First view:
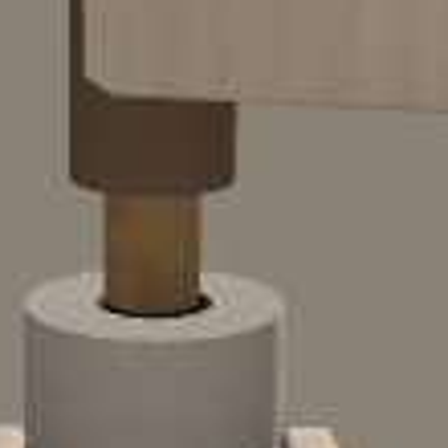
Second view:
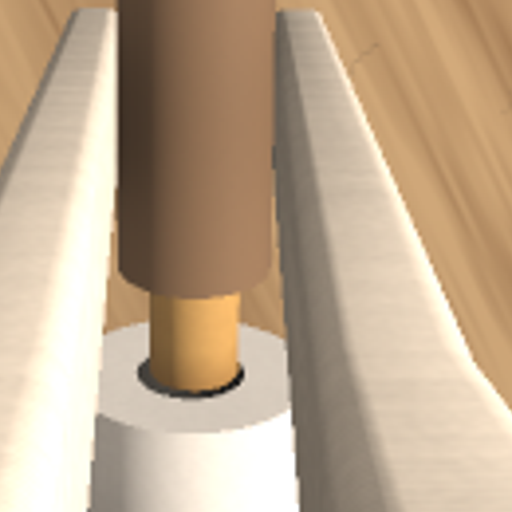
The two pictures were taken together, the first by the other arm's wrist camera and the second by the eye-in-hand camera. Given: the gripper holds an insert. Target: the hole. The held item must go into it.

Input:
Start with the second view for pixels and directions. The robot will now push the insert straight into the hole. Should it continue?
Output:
Yes. It's lined up and straight, so slide it straight in.
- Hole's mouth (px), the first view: [153, 302]
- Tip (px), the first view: [151, 299]
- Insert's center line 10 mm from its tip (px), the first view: [153, 164]
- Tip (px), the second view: [193, 370]
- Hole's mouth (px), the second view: [190, 372]
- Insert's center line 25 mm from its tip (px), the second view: [195, 68]
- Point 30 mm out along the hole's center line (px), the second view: [192, 7]
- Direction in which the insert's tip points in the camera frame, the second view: [0.00, 0.96, 0.28]
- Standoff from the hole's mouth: 0 mm
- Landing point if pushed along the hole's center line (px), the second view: [193, 372]
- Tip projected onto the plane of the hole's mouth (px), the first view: [151, 301]
